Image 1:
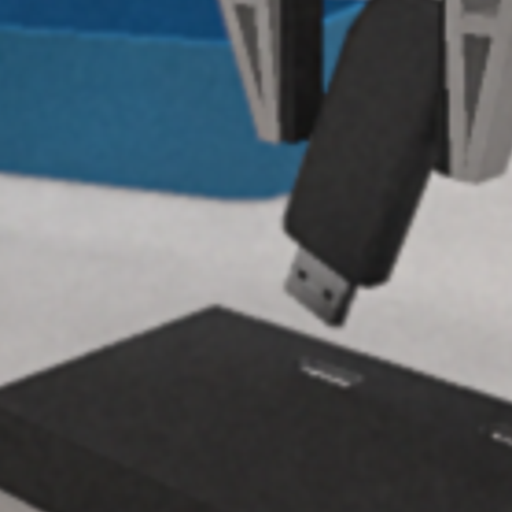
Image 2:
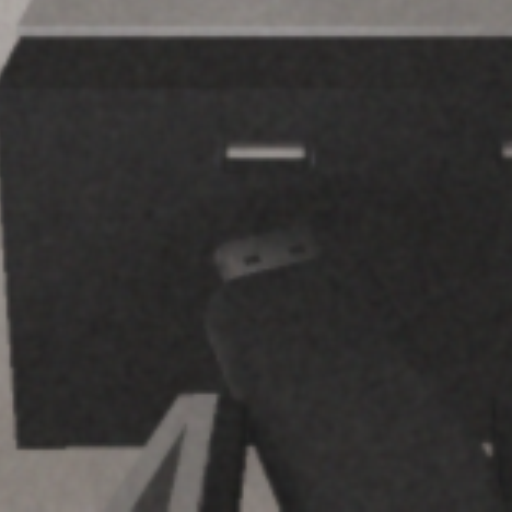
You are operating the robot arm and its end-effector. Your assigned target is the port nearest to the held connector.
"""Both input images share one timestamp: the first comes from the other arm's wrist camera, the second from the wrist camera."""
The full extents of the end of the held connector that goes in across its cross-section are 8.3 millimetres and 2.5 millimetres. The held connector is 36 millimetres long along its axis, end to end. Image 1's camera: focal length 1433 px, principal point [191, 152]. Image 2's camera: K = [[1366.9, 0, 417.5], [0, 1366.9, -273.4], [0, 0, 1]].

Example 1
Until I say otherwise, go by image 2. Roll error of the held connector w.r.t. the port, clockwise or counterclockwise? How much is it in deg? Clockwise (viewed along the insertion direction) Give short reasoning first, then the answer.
Across its tip, its midline runs from [213, 257] to [309, 234]
Matched to the port, that would run from [213, 257] to [309, 234]
So it's rolled about 0°
Final answer: 0 degrees
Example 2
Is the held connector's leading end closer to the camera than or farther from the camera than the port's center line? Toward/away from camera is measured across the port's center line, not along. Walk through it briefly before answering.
Image 2: tip at [262, 245], port at [264, 158]
Image 1: tip at [313, 307], port at [327, 370]
Let g be the gap along the axis, d the offset away from image 2's camera, and s the offset to the right in image 2
s ≈ 0.8 mm
In image 2 it looks 6.8 mm out along the axis: 0.53 g + 0.85 d - 0.01 s = 6.8
In image 1 it looks 6.5 mm out along the axis: 0.92 g - 0.27 d - 0.28 s = 6.5
Solving: g = 8.2 mm, d = 2.9 mm
Final answer: Farther
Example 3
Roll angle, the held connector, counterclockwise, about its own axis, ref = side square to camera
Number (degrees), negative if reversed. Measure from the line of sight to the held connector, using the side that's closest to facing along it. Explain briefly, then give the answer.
Across its tip, its midline runs from [213, 257] to [309, 234]
Square to the camera, that would run from [218, 273] to [306, 219]
So it's rolled about 22° clockwise
Final answer: -22
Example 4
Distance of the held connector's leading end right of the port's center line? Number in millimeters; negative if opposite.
0.8
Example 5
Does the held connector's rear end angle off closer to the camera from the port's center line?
Yes
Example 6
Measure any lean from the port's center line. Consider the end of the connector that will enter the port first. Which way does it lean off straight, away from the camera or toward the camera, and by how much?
Away from the camera, 4°
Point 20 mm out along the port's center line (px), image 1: [329, 193]
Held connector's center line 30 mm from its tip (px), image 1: [406, 57]
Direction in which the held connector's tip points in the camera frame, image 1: [-0.26, 0.85, 0.46]
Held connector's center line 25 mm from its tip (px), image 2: [370, 455]
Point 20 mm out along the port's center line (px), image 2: [243, 309]
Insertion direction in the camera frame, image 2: [-0.03, -0.25, 0.97]
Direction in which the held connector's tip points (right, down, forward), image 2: [-0.39, -0.21, 0.90]
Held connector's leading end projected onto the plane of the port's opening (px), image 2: [269, 188]
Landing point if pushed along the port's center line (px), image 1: [312, 380]
